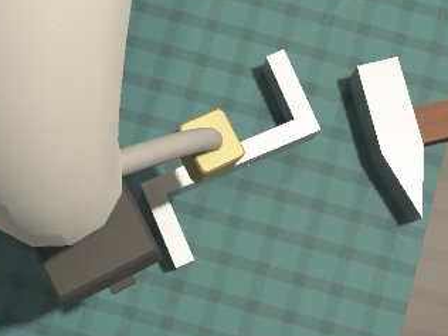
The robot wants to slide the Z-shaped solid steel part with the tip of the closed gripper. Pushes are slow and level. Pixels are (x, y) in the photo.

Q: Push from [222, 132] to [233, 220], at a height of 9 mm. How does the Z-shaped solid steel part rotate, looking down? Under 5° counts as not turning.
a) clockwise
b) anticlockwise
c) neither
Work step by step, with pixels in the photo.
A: In the photo, it goes mostly down.
The center of mass is at [229, 160].
The push's line passes through the center of mass.
Pushing down, through the center of mass, slides it with almost no turn.
Answer: c
